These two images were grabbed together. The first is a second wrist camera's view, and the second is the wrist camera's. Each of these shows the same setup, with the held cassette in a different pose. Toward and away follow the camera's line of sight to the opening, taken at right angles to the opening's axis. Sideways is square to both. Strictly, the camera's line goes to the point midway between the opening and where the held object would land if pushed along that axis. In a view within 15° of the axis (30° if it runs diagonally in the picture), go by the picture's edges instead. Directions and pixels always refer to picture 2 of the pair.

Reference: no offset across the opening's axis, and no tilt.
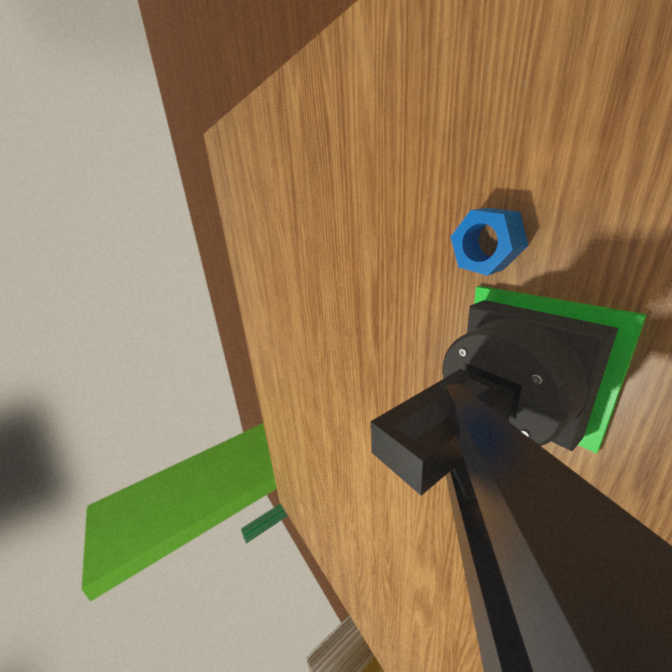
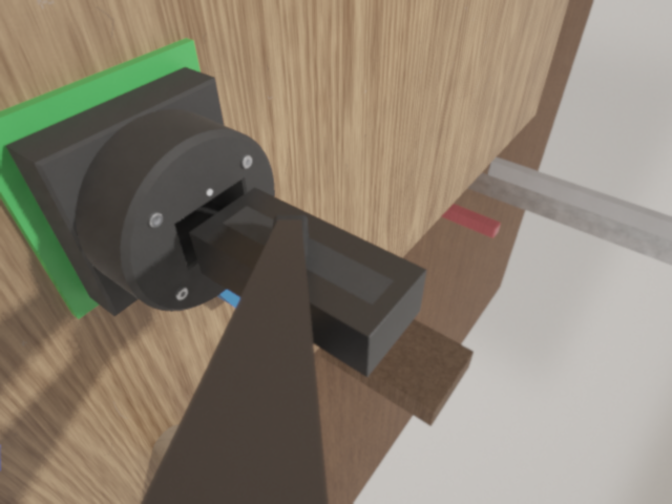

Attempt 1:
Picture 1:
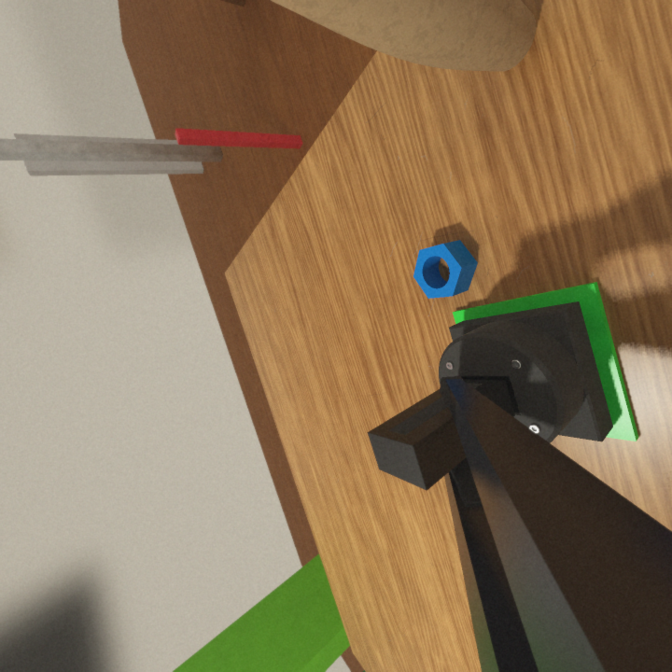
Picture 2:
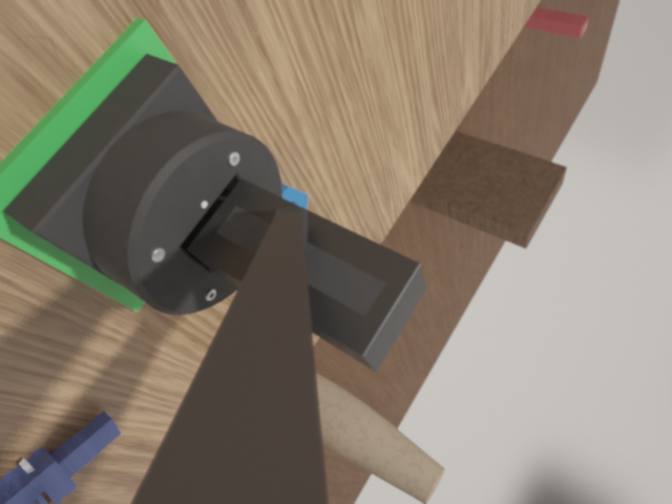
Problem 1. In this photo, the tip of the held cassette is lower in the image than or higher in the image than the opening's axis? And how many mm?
higher, 0.2 mm
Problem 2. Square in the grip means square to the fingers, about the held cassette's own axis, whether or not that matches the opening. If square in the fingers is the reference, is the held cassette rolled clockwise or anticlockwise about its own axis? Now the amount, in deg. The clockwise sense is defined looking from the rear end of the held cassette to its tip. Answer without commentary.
anticlockwise, 24°
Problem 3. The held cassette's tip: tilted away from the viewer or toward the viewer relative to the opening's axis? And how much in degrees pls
0°
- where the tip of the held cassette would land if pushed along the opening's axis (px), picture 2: (223, 224)
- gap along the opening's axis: 2.0 mm

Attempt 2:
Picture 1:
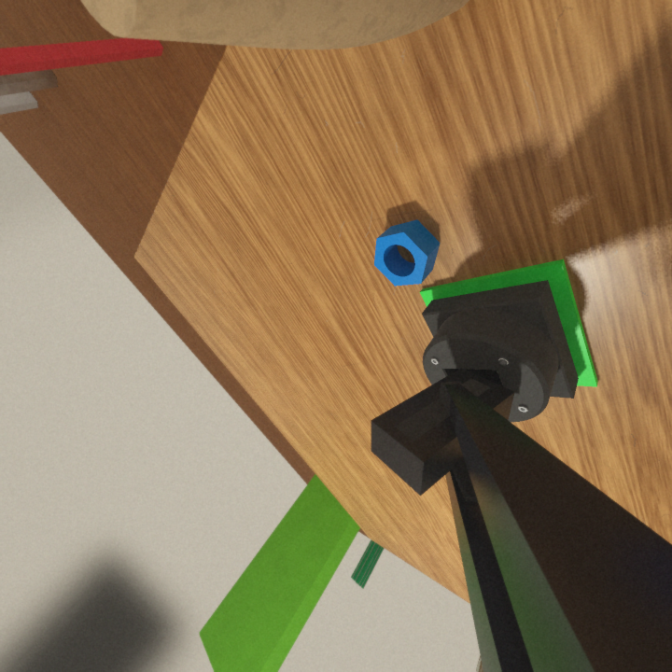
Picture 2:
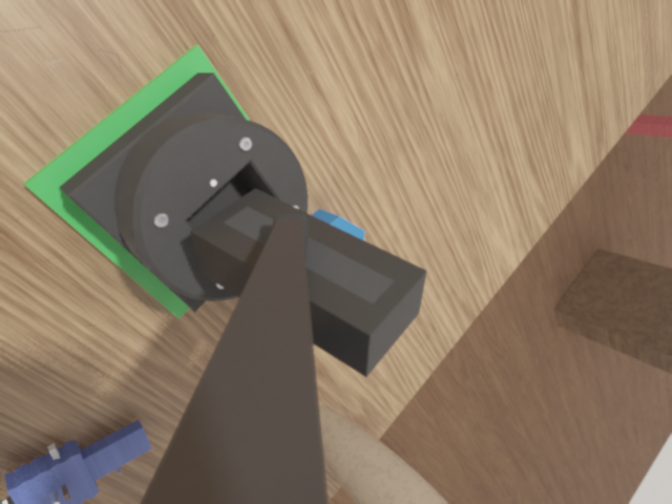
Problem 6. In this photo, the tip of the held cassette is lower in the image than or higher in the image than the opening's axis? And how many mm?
lower, 6.8 mm
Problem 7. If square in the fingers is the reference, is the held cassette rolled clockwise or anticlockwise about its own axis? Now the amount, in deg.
clockwise, 2°
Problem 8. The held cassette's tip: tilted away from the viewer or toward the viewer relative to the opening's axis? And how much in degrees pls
toward, 23°
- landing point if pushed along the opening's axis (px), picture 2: (219, 225)
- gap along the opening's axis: 6.7 mm

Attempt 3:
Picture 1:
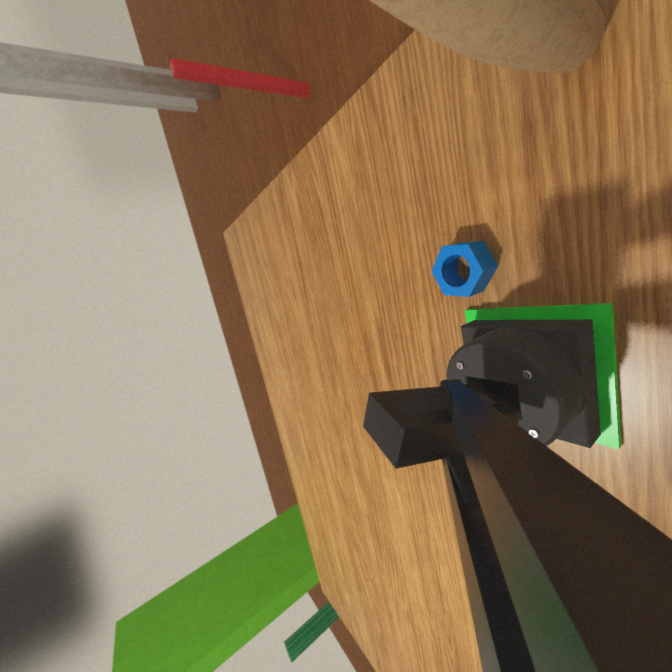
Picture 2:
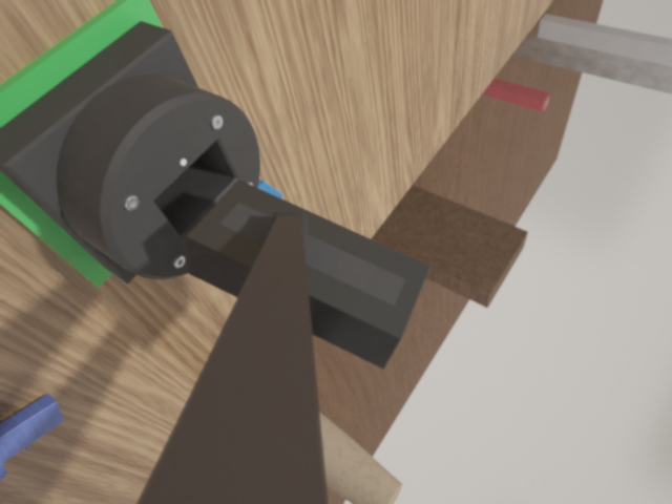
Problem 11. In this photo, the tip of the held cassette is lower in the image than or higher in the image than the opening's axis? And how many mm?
lower, 7.8 mm
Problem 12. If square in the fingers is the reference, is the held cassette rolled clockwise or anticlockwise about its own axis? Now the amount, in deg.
anticlockwise, 2°
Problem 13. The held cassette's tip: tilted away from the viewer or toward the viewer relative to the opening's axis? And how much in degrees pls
toward, 19°
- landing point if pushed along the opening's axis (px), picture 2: (180, 207)
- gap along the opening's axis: 15.3 mm

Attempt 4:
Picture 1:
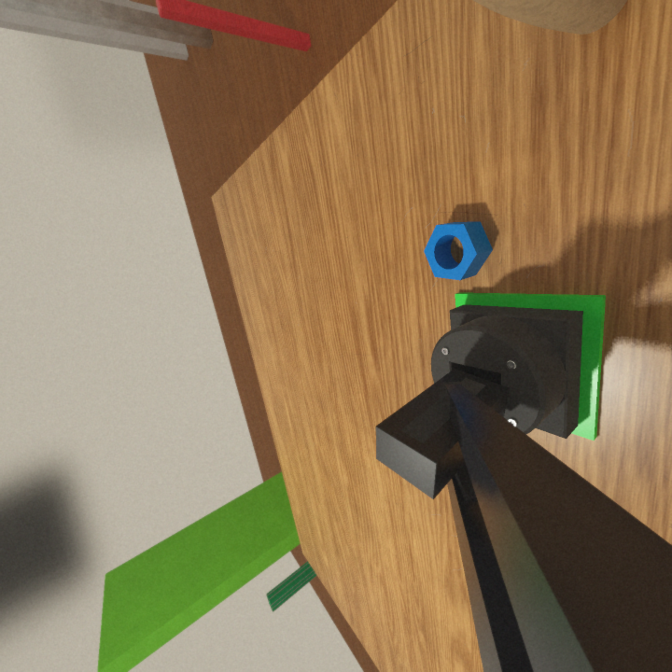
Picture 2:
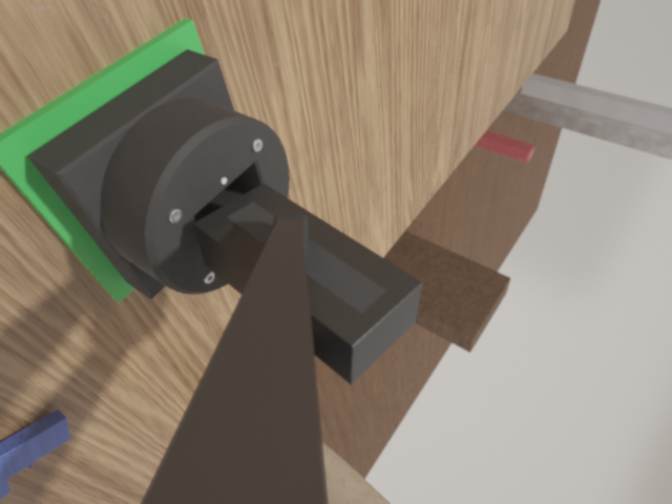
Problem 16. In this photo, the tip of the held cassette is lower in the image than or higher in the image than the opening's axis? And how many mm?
lower, 4.4 mm
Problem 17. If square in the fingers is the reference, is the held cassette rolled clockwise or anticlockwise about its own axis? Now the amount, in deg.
0°
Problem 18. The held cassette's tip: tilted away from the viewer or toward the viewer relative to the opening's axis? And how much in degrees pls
away, 3°
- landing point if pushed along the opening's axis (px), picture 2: (222, 216)
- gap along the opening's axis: 5.6 mm

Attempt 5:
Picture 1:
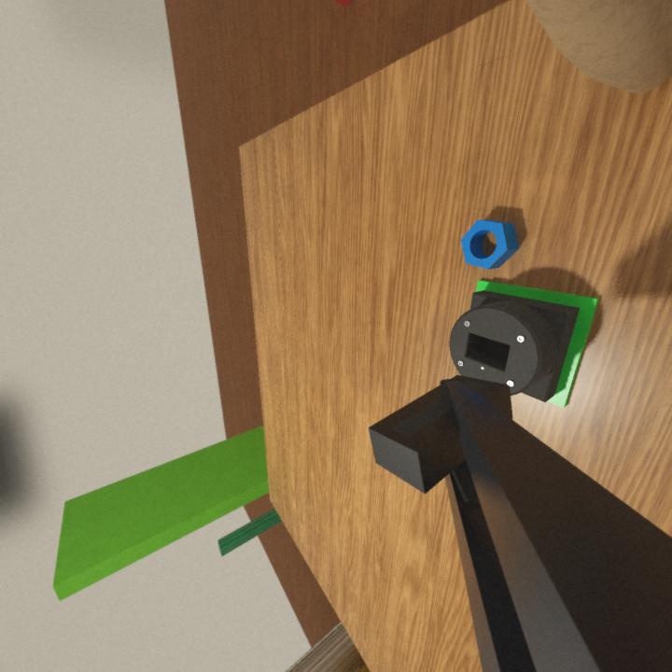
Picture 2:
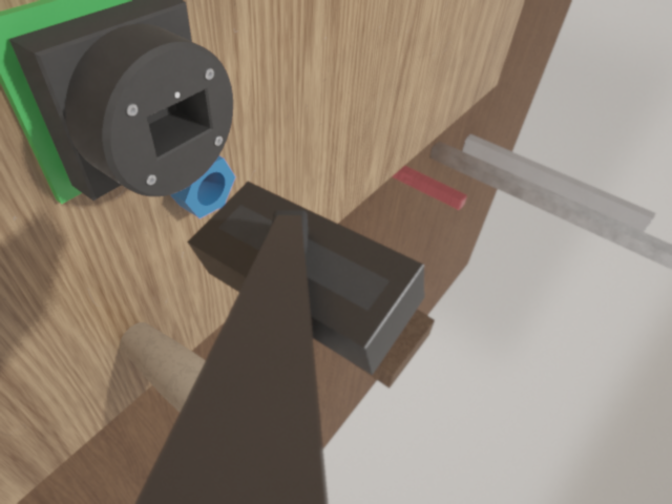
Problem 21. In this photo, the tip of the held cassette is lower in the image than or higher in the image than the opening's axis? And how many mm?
lower, 23.3 mm
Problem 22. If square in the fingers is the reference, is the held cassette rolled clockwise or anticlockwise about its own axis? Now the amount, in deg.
anticlockwise, 14°
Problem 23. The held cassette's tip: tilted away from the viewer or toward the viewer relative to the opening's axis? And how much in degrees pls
away, 4°
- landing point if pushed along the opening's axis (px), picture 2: (118, 157)
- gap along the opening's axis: 55.1 mm
